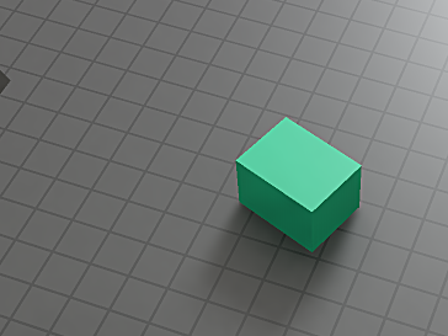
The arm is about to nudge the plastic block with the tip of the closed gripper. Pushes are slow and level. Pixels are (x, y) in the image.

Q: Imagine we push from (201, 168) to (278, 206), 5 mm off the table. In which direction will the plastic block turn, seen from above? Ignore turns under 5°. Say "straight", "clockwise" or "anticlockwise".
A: anticlockwise
